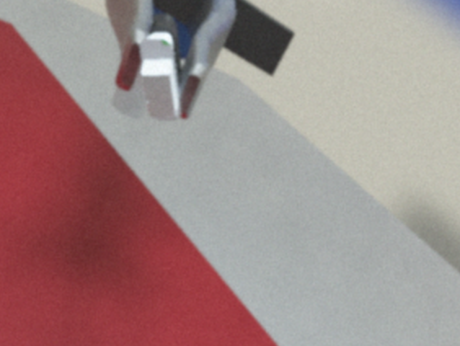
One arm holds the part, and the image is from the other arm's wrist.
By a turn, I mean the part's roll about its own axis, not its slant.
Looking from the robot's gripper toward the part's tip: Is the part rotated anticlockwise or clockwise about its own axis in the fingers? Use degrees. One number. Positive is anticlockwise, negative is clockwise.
-29
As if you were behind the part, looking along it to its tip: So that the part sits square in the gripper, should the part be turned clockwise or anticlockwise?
anticlockwise
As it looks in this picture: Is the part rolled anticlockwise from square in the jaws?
yes
